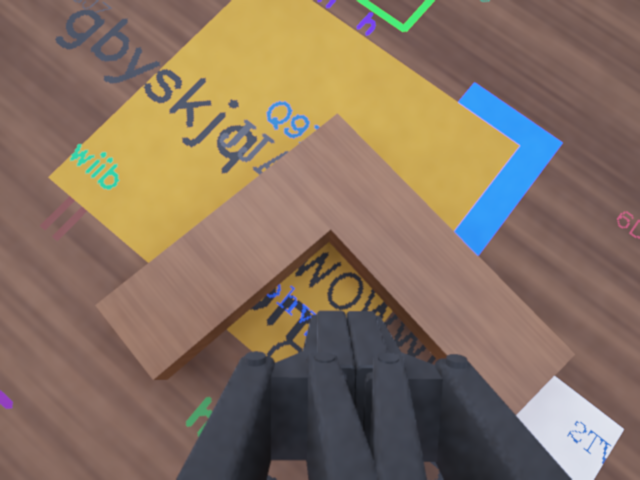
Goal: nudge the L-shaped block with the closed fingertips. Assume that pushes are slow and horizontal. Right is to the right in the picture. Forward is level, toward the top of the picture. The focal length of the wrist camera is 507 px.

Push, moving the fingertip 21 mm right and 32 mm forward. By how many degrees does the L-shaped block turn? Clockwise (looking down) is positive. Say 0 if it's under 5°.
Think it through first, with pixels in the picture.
The push goes from (344, 347) to (412, 242).
In the picture, it goes mostly up.
The center of mass is at (336, 265).
The push's line passes right of the center of mass.
Pushing up, right of the center of mass, turns it counterclockwise.
Answer: -25
